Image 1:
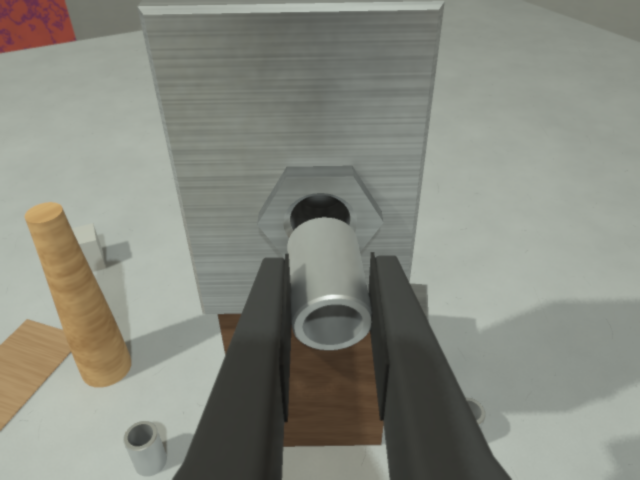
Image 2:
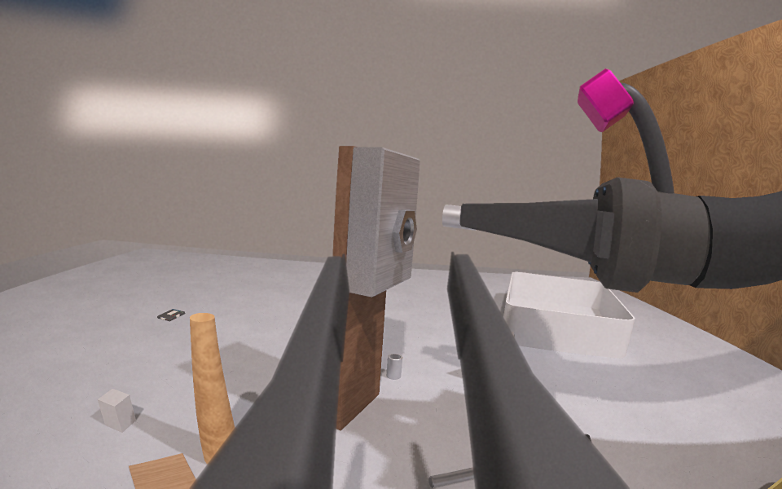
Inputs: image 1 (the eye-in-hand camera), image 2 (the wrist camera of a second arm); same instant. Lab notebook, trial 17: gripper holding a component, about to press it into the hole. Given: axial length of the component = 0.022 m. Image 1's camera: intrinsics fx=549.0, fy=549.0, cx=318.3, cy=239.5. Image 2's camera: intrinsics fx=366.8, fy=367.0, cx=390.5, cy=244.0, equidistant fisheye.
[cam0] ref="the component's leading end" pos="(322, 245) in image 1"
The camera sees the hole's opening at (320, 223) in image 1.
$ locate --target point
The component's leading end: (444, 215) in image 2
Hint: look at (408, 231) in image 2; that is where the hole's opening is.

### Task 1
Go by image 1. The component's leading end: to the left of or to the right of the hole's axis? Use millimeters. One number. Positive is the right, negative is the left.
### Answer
0
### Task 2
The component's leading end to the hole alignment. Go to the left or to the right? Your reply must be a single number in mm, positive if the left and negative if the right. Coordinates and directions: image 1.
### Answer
0
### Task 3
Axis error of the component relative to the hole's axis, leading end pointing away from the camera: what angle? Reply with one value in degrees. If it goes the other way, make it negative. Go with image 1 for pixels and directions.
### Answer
-1
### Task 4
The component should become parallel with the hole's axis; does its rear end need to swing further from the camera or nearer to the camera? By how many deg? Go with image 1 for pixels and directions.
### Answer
Nearer, 1 degree
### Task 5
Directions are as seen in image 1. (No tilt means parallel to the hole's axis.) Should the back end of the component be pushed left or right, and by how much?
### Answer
Left, 4°
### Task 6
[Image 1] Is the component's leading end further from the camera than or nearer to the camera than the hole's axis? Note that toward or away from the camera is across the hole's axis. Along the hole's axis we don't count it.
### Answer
Nearer
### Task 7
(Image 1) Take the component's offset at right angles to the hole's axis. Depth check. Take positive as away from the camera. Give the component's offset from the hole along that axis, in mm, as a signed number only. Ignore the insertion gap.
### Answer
-13
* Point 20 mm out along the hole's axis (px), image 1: (321, 277)
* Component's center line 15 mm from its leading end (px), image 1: (329, 298)
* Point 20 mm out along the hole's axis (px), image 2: (436, 234)
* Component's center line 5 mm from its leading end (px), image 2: (452, 216)
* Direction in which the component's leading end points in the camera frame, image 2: [-0.93, -0.14, 0.34]
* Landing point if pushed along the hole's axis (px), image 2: (410, 212)
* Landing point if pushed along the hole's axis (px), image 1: (321, 180)
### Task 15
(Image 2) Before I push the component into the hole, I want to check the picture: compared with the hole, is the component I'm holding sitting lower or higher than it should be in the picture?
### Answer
higher
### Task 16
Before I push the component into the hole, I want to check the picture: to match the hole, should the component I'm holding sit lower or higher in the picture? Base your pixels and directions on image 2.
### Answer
lower
